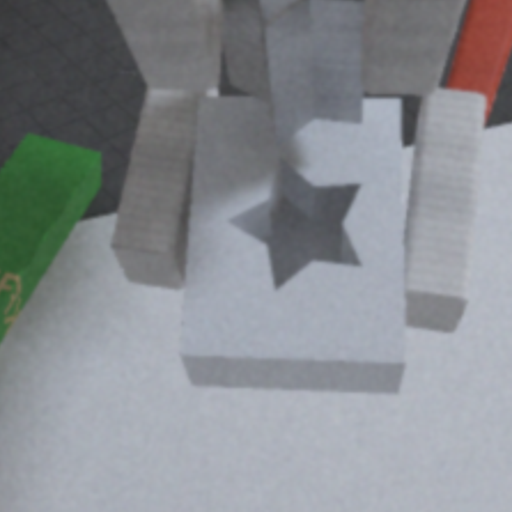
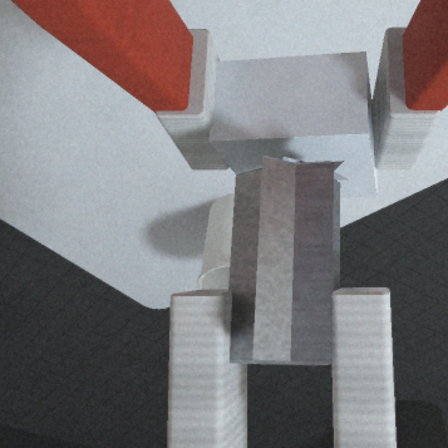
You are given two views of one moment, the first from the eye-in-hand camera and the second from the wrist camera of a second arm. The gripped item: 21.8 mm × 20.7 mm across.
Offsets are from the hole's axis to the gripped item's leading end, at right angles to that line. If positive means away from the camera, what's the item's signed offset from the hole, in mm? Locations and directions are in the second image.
-19.9 mm
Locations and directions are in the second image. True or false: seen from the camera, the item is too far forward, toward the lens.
True
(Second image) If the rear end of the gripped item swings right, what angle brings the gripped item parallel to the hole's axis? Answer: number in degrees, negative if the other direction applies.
0.5
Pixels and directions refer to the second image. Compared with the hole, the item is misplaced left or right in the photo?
Left
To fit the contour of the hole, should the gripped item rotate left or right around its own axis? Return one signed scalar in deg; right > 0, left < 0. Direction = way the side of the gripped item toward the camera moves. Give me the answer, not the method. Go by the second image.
-0.3
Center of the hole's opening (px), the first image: (301,222)
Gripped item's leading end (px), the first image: (302,86)
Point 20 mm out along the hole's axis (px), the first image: (298,169)
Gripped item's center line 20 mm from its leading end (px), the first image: (299,20)
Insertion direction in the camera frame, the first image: [0.08, 0.49, 0.87]
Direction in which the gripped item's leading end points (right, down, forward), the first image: [0.09, 0.47, 0.88]
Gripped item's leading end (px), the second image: (291,171)
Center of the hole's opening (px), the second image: (307,172)
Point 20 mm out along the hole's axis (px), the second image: (306,257)
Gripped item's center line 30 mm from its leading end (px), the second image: (286,326)
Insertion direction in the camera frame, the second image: [0.02, -0.93, 0.36]
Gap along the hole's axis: 6.8 mm
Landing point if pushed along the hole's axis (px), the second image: (291,140)
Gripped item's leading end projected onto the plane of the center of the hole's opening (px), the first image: (303,106)
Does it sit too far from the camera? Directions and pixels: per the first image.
Yes.
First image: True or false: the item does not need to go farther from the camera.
True
